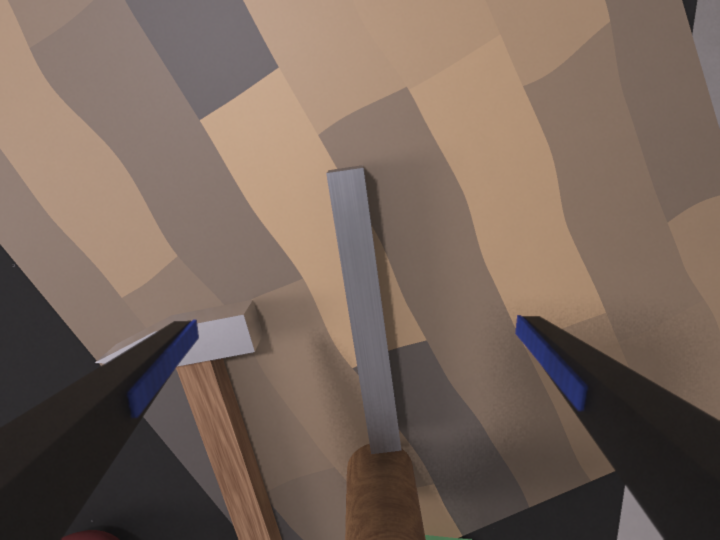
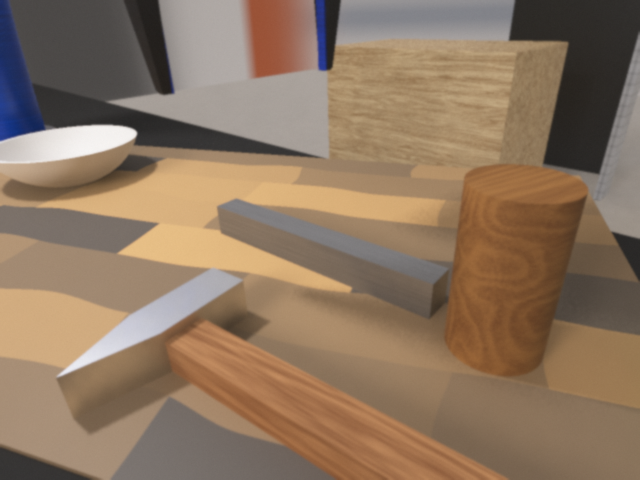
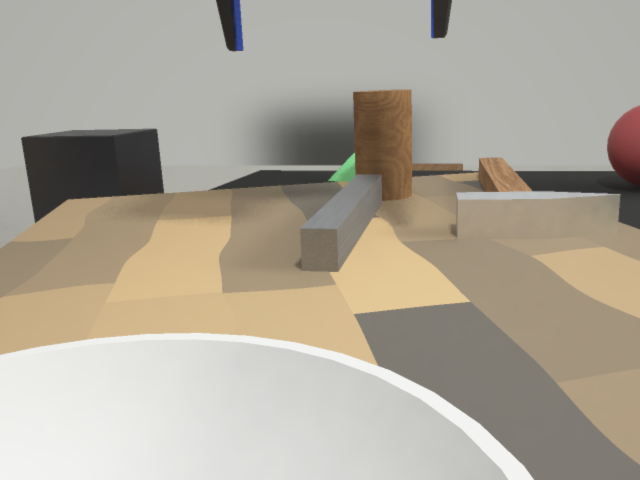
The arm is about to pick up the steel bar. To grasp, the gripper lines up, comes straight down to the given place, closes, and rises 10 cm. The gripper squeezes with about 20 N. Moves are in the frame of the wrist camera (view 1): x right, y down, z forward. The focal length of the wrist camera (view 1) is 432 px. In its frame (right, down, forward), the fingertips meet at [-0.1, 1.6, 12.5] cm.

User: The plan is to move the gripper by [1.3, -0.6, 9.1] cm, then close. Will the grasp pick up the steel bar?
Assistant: Yes.
